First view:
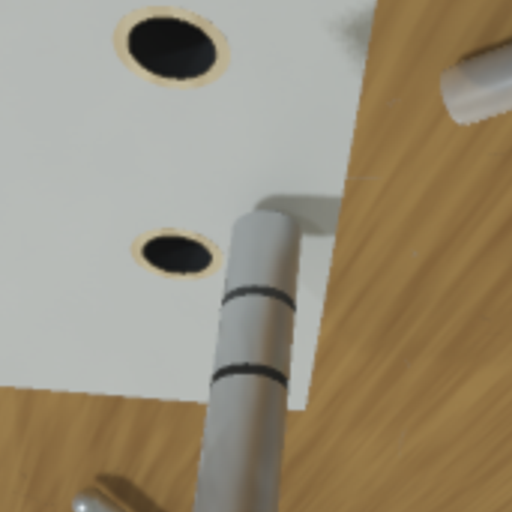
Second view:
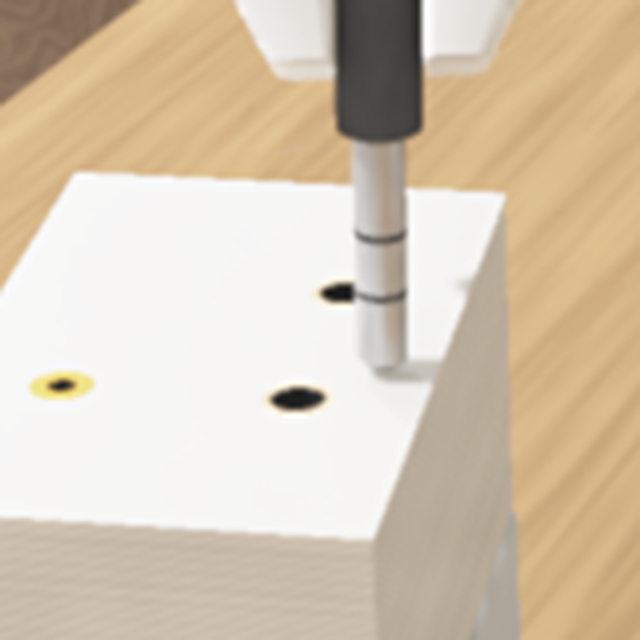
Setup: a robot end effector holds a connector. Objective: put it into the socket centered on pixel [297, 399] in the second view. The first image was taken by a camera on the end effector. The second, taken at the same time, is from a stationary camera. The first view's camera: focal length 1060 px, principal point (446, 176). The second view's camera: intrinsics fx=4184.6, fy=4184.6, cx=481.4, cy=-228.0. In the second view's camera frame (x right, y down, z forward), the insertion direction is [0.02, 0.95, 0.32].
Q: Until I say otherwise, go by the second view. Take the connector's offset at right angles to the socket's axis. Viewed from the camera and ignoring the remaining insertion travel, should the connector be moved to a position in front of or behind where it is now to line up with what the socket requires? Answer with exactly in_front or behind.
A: in_front
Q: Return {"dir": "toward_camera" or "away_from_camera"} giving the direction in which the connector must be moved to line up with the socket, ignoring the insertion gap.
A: {"dir": "toward_camera"}
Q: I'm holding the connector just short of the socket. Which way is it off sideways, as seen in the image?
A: Right.
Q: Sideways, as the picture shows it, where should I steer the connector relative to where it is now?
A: Further left
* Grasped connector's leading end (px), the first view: (268, 223)
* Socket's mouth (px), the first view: (177, 254)
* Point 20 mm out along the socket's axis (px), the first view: (140, 446)
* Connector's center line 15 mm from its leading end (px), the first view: (252, 366)
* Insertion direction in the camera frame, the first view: [0.00, -0.78, 0.63]
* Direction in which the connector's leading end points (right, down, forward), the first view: [-0.02, -0.76, 0.65]
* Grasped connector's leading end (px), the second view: (382, 362)
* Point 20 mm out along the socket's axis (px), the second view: (291, 243)
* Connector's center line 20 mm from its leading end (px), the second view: (380, 206)
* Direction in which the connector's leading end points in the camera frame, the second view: [0.00, 0.95, 0.30]
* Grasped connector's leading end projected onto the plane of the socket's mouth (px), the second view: (382, 370)
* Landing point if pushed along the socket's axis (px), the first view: (269, 214)
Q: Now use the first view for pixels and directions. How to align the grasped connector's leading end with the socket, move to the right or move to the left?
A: Left
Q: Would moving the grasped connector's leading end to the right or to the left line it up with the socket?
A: Left
